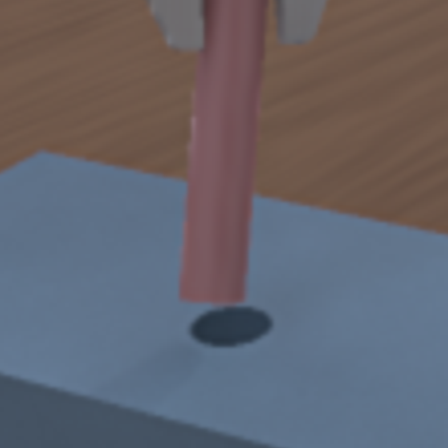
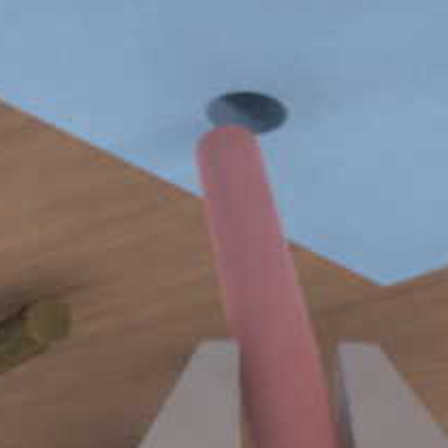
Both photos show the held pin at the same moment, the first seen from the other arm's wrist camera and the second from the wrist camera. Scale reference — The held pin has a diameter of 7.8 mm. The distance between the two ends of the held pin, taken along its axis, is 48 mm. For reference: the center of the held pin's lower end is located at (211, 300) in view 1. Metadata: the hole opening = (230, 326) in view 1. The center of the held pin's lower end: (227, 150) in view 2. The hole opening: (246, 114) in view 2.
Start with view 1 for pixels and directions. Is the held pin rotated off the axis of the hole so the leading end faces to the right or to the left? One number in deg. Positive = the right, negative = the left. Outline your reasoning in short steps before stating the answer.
Leading end at (211, 300)
30 mm back along its center line: (231, 50)
If it were straight, that would be at (193, 65)
The difference has a component of 39.5 px to the right
At about 8.87 px/mm, that's 39.5 / 8.87 = 4.5 mm
Its back end leans asin(4.5 / 30) = 9° that way, so its leading end points to the left
=> -9
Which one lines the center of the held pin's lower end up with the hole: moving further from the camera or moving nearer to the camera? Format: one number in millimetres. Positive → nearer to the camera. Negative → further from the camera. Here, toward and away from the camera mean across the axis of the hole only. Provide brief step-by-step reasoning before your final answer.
View 1: leading end at (211, 300), hole at (230, 326)
View 2: leading end at (227, 150), hole at (246, 114)
Let g be the gap along the axis, d the offset away from view 1's camera, and s the offset to the right in view 1
s ≈ -2.0 mm
In view 1 it looks 3.3 mm out along the axis: 0.87 g + 0.49 d = 3.3
In view 2 it looks 4.4 mm out along the axis: 0.85 g - 0.53 d + 0.07 s = 4.4
Solving: g = 4.5 mm, d = -1.3 mm
=> -1.3
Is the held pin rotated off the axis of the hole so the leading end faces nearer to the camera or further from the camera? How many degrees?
nearer, 22°
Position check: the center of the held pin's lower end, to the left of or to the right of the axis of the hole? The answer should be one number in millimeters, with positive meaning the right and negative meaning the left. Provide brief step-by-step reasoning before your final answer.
Leading end at (211, 300), hole at (230, 326)
Gap along the axis ≈ 4.6 mm
Pushed straight in, it lands at (214, 333)
Its miss has a component of 16.8 px to the left
Scale that way ≈ 8.55 px/mm
Offset = 16.8 / 8.55 = 2.0 mm
=> -2.0
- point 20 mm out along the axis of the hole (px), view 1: (219, 176)
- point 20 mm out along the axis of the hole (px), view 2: (239, 268)
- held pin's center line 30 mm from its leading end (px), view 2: (274, 348)
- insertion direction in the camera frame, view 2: [0.04, -0.82, 0.57]
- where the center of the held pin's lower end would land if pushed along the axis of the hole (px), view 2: (228, 118)
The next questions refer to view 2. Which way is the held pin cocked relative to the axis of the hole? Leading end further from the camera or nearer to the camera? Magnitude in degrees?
further, 21°
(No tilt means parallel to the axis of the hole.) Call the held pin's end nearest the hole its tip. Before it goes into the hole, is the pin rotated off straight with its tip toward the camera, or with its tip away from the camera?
It's rotated with its tip away from the camera.
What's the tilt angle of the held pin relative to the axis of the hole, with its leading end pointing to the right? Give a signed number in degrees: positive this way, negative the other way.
-11
